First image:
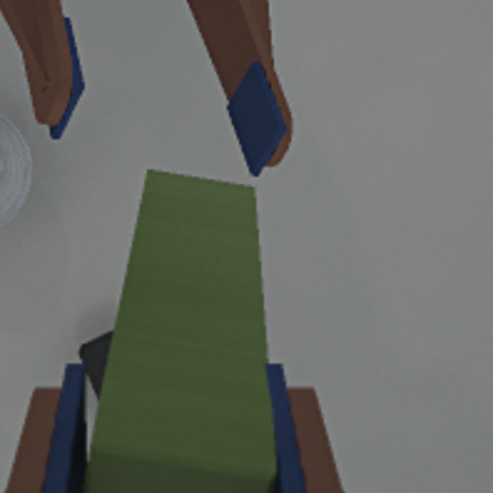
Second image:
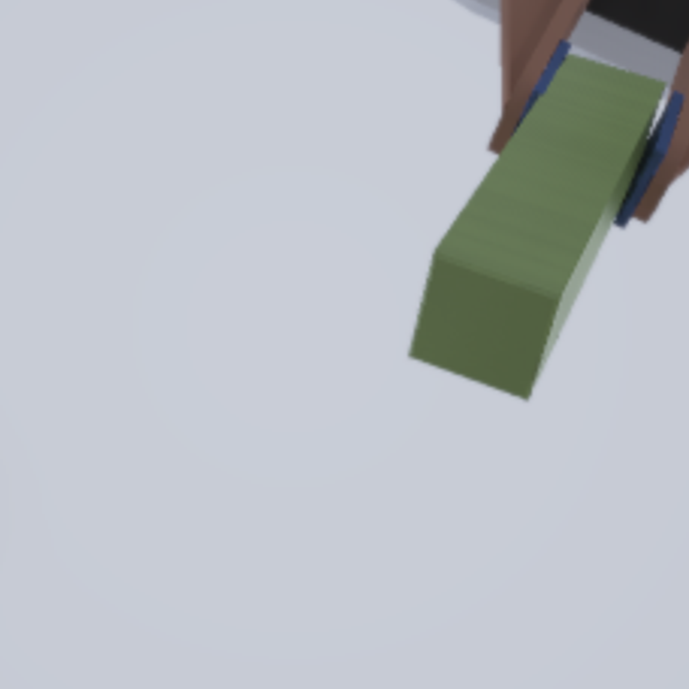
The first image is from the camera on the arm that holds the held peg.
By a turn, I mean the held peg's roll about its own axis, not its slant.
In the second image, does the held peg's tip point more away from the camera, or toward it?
Toward
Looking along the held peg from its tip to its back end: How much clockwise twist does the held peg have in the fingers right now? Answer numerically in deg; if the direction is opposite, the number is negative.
-9
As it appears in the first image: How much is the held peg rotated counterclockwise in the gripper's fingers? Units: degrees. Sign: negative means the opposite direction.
-9
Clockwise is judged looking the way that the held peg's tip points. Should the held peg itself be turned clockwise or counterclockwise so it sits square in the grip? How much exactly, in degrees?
9° counterclockwise
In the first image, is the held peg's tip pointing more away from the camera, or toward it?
Away
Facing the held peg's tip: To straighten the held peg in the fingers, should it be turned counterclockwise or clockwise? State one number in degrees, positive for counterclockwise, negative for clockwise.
-9
